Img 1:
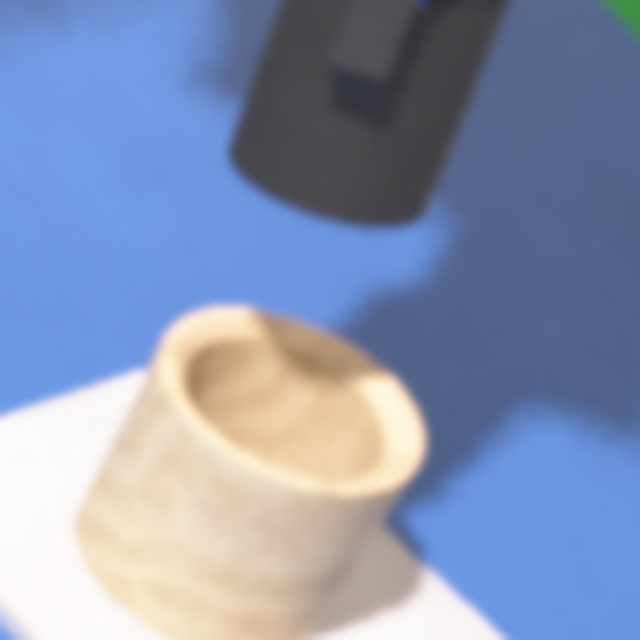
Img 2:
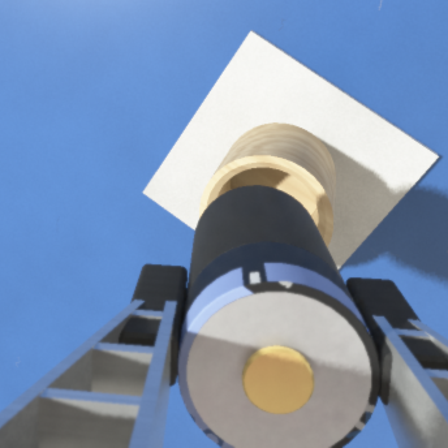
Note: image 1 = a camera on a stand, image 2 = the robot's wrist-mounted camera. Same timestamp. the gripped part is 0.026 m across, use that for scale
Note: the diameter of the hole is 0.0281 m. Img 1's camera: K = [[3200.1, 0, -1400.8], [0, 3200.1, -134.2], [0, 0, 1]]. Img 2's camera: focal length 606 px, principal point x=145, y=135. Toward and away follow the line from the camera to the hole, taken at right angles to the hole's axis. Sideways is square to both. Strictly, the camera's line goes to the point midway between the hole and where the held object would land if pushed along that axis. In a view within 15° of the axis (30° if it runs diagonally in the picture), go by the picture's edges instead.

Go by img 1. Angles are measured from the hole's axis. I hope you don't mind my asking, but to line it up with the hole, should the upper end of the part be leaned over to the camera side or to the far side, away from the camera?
Camera side
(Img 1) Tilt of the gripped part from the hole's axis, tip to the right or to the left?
right
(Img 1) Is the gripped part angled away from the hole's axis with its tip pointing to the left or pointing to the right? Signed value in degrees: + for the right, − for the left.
6
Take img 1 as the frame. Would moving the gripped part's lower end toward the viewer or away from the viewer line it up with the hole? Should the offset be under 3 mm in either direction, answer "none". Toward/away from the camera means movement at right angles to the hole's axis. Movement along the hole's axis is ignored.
none
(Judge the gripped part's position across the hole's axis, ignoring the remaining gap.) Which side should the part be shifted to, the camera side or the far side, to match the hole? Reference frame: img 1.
The camera side, 2 mm.
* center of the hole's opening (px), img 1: x=289, y=398
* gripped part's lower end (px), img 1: x=325, y=181
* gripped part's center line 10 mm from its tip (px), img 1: x=348, y=119
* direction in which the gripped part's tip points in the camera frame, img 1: [-0.09, 0.89, 0.44]
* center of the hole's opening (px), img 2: x=264, y=219
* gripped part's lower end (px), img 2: x=255, y=244
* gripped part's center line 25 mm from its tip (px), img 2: x=263, y=295
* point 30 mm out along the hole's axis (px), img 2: x=247, y=269
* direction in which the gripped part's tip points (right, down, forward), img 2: [0.12, -0.17, 0.98]
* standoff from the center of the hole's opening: 36 mm
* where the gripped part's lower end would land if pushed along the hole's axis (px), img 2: x=274, y=187
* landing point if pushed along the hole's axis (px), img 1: x=227, y=360
